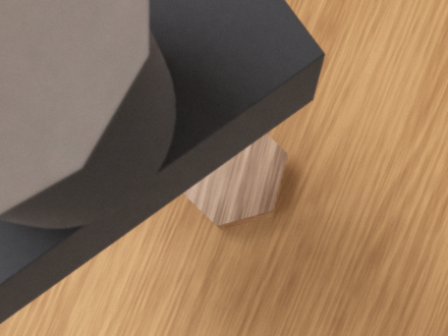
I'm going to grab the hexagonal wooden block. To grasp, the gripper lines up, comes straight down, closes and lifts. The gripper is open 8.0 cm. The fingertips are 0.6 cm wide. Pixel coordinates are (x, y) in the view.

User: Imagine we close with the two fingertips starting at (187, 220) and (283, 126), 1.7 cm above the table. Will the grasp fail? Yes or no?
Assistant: No
